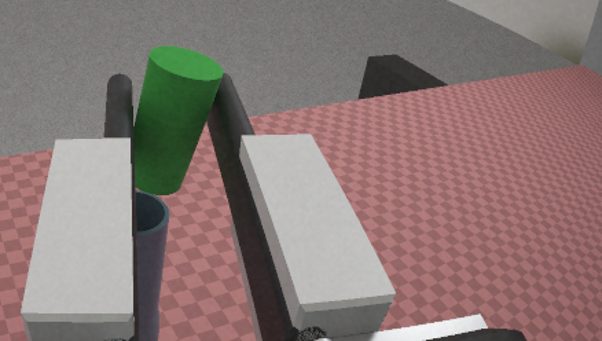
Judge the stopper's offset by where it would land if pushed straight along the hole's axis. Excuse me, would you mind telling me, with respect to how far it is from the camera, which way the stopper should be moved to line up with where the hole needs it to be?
Nearer the camera
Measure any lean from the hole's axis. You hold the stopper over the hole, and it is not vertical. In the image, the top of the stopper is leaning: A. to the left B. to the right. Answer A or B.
B
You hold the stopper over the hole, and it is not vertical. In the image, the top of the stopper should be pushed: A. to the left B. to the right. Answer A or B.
A
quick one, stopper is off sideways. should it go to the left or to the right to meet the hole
to the left
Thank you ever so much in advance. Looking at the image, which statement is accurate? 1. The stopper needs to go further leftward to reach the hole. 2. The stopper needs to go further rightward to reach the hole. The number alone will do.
1
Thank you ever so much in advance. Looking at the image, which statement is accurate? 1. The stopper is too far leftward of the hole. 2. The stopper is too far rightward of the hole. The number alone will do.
2
